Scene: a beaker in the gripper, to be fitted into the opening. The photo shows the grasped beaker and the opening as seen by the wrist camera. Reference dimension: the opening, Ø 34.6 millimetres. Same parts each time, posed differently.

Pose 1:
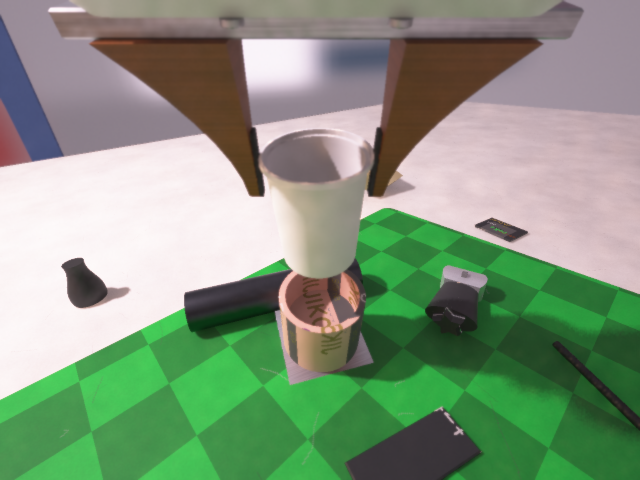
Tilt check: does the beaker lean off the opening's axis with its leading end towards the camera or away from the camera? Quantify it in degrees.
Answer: away, 1°

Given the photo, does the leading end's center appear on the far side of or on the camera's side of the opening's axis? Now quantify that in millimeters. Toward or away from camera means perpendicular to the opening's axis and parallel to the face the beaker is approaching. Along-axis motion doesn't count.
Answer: far side, 6.1 mm
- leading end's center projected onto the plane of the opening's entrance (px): (318, 283)
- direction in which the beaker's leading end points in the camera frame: [0.03, 0.74, 0.68]

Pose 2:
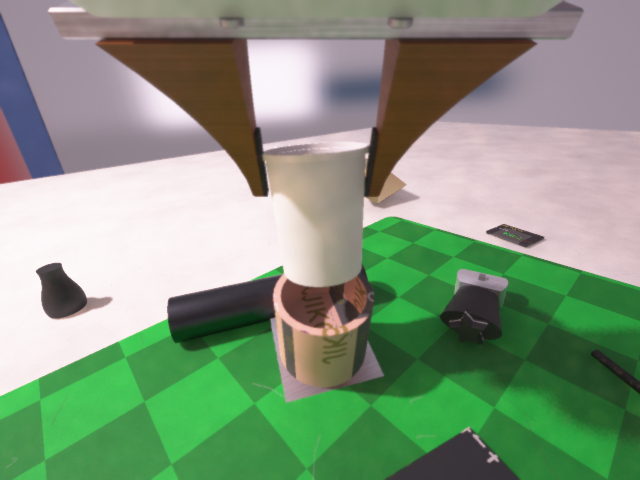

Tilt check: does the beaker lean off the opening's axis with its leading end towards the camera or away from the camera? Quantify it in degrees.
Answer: towards, 15°

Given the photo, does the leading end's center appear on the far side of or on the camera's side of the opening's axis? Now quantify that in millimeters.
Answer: far side, 5.8 mm
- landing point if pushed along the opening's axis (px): (322, 282)
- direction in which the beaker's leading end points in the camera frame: [0.07, 0.93, 0.36]

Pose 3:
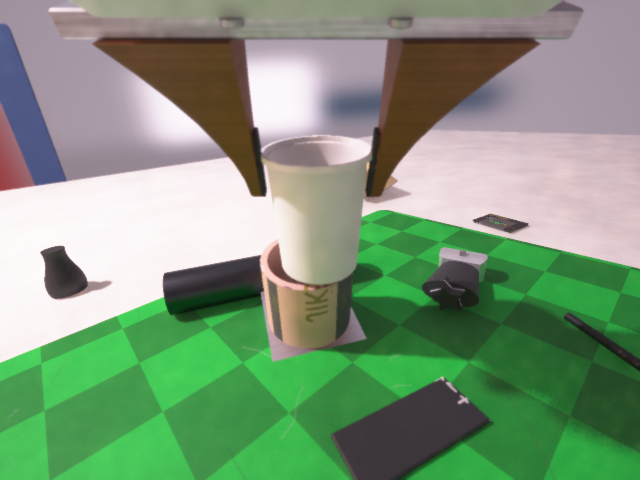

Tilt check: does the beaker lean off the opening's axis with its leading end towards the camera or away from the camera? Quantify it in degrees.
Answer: towards, 3°

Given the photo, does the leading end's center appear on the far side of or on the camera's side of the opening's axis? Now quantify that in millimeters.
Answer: camera's side, 4.6 mm
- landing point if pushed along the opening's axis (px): (319, 263)
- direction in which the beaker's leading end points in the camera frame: [0.03, 0.86, 0.51]

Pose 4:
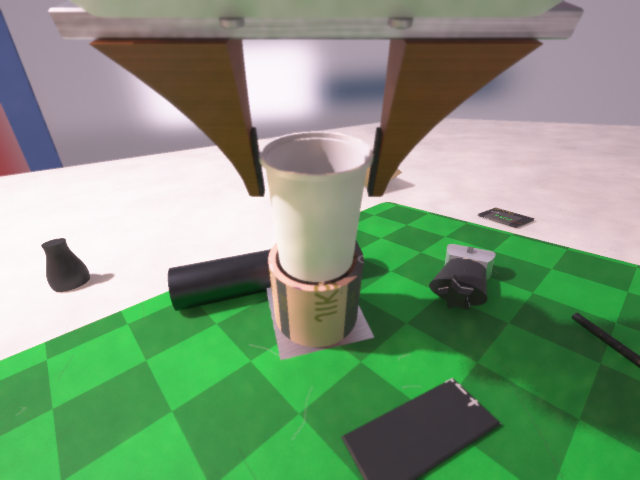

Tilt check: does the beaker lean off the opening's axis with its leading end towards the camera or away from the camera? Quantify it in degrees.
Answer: 0°

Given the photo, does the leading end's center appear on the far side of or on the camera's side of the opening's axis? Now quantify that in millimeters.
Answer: 0.0 mm
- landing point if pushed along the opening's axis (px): (316, 255)
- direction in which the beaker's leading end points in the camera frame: [0.00, 0.80, 0.59]

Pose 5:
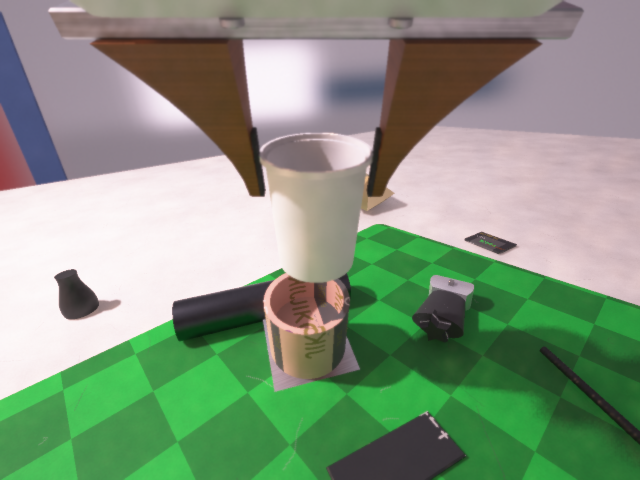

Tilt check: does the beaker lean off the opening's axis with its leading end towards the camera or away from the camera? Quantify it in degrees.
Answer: towards, 2°

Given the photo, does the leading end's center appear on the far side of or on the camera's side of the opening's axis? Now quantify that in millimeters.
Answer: camera's side, 0.3 mm
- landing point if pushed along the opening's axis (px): (316, 298)
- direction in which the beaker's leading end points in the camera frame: [0.00, 0.82, 0.57]

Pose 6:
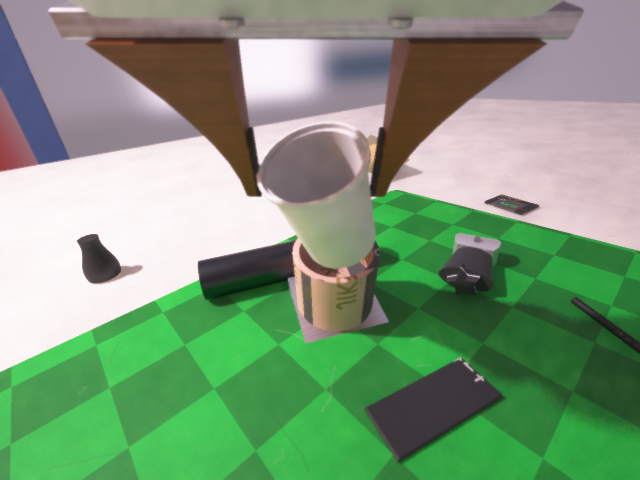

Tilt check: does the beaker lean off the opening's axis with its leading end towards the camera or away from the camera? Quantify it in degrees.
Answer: away, 16°

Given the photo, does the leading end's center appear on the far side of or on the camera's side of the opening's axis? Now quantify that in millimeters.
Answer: camera's side, 1.4 mm
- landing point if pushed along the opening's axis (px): (339, 252)
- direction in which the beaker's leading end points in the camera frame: [0.26, 0.55, 0.79]

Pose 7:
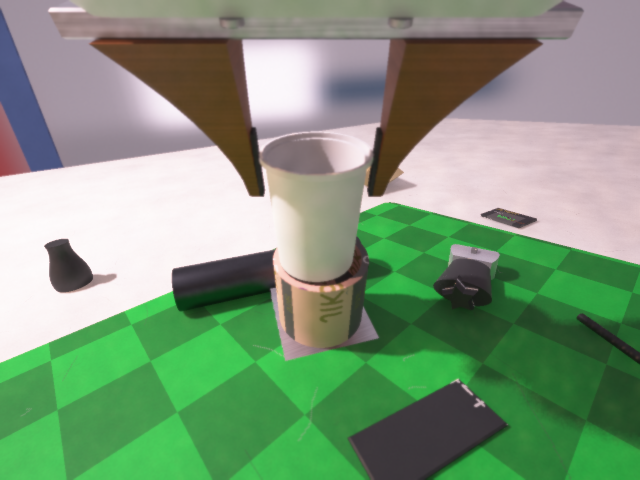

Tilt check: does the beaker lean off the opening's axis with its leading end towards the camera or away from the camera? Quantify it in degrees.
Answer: 0°

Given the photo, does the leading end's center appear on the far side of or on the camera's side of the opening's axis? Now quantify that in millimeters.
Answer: far side, 0.3 mm
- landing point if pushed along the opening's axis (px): (316, 255)
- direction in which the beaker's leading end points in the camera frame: [0.00, 0.80, 0.59]
